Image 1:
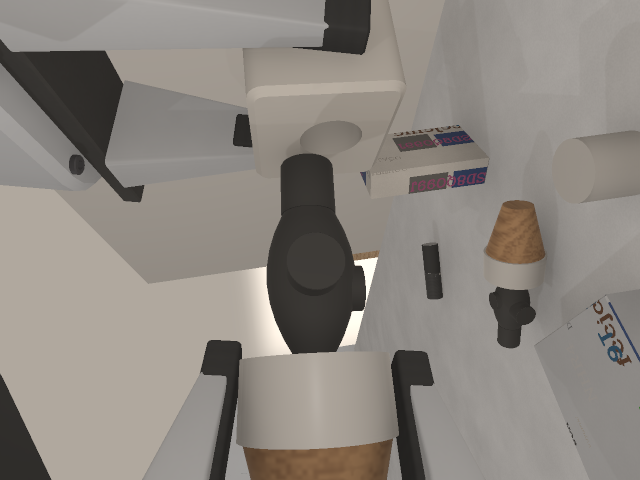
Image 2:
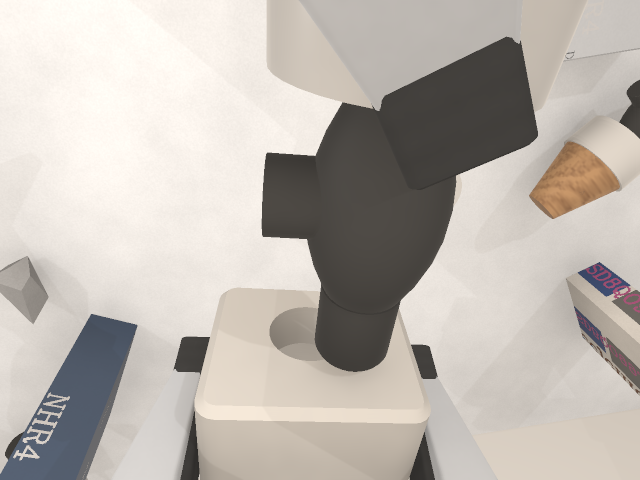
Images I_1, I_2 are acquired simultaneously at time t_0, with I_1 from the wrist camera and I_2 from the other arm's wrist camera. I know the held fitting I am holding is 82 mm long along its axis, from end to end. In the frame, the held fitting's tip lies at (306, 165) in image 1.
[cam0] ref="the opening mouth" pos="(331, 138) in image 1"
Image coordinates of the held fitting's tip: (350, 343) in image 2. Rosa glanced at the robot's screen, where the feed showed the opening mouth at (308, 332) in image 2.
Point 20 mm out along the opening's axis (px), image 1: (342, 224)
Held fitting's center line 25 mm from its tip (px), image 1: (310, 272)
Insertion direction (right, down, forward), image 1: [-0.11, -0.95, 0.30]
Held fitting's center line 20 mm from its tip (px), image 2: (370, 242)
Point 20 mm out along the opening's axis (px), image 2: (318, 233)
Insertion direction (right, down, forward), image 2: [-0.09, 0.86, 0.49]
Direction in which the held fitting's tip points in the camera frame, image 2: [-0.09, 0.83, 0.55]
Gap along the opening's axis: 3 mm
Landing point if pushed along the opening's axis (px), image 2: (348, 355)
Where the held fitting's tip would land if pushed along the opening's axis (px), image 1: (305, 155)
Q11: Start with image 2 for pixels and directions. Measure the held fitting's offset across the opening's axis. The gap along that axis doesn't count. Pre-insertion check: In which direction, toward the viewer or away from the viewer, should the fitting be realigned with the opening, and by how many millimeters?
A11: Away from the viewer, 4 mm
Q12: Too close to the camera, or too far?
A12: Too close.
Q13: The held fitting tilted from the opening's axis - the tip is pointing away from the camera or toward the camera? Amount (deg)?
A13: Away, 4 degrees
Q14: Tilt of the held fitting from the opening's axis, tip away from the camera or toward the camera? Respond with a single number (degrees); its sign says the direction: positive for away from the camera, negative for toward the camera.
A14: 4
